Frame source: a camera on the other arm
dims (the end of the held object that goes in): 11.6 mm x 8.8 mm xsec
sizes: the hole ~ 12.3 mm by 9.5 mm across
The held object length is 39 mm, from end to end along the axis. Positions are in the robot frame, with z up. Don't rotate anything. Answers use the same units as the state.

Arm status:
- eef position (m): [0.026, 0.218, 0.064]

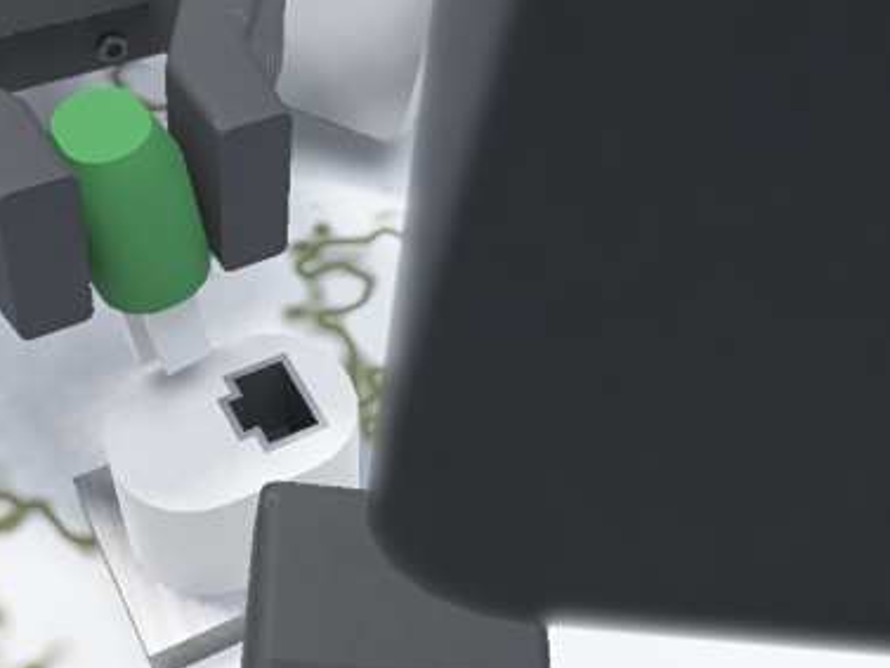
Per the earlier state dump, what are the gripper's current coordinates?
[0.026, 0.218, 0.064]
